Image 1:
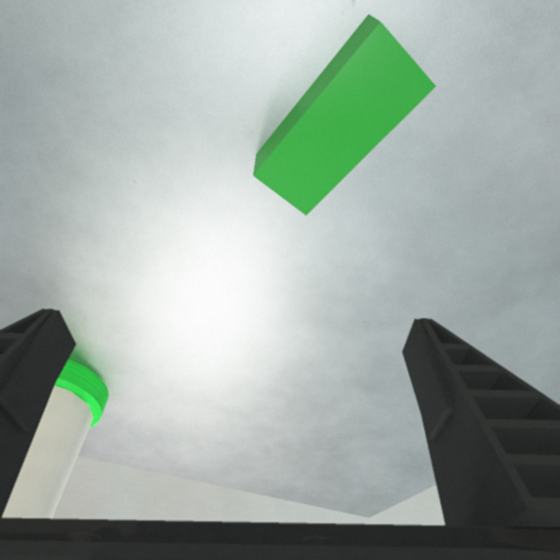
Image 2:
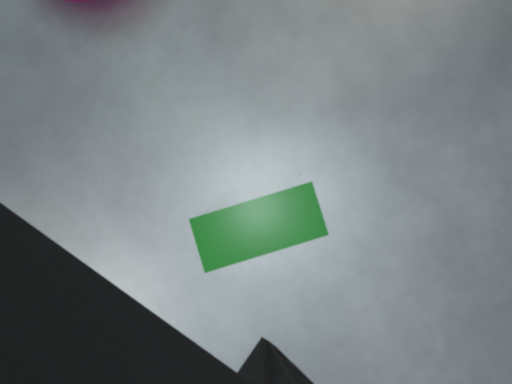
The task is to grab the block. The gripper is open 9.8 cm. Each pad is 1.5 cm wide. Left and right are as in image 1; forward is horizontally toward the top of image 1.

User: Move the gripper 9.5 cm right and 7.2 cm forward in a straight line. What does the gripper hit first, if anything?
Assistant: Nothing
